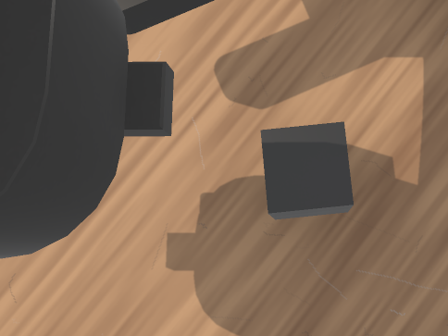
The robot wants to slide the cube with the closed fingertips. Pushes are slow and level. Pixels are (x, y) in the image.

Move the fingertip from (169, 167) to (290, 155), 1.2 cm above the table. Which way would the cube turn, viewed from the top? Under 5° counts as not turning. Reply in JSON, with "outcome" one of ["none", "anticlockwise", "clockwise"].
{"outcome": "clockwise"}
